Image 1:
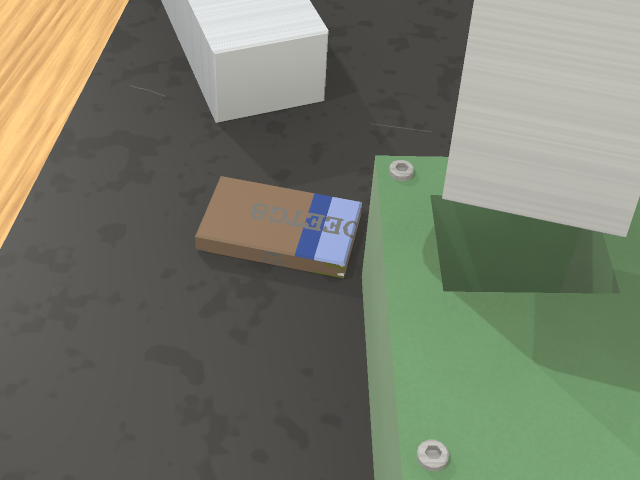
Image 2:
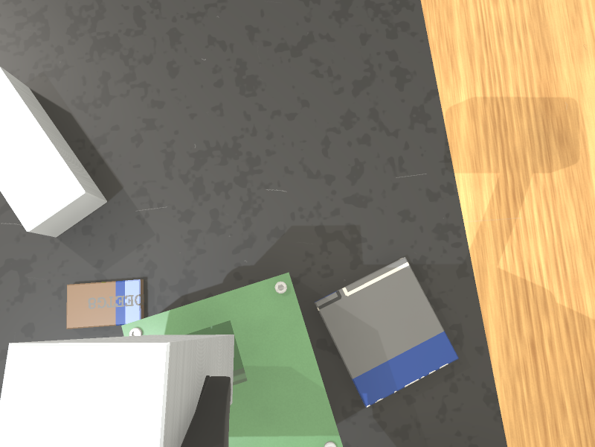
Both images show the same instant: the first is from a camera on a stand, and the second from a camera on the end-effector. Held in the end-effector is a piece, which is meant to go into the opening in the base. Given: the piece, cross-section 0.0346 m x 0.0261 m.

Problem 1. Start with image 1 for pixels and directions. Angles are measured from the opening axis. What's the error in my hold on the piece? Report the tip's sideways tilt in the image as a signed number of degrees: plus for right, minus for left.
1.7°
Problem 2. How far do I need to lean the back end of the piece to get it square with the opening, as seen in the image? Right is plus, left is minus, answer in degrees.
1.7°
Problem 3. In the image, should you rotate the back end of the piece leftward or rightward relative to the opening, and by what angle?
Rightward, 1.7°
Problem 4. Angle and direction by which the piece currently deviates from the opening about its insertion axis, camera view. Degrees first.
17.3° clockwise
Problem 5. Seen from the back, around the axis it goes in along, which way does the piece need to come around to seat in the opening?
Counterclockwise
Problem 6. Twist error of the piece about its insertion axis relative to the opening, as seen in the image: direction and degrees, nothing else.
clockwise 17.3°
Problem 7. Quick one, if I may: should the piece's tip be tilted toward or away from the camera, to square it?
Away
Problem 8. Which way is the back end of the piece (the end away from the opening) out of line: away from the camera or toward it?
Away from the camera
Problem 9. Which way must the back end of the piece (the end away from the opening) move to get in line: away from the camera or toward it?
Toward it
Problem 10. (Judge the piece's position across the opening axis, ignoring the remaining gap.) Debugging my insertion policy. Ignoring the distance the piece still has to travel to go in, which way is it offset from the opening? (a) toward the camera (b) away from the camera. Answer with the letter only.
b
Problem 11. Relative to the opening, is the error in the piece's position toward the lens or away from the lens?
Away from the lens
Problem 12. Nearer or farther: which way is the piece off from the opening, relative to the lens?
Farther
